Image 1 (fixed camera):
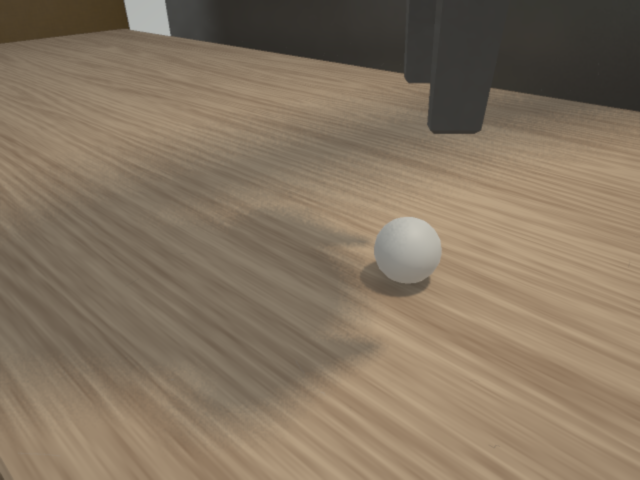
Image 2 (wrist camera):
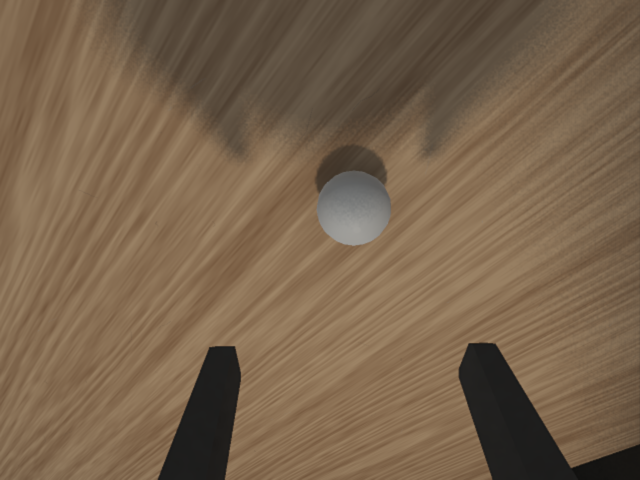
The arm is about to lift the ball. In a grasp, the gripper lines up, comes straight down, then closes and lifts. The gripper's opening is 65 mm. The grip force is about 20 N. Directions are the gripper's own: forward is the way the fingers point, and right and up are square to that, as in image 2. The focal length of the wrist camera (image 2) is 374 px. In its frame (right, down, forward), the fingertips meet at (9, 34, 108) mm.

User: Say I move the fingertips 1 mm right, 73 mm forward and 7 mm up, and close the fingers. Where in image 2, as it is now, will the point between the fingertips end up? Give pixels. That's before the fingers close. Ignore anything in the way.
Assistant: (339, 202)

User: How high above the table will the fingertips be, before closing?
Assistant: 16 mm

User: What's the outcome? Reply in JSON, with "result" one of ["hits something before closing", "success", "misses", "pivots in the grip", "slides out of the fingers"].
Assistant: {"result": "success"}
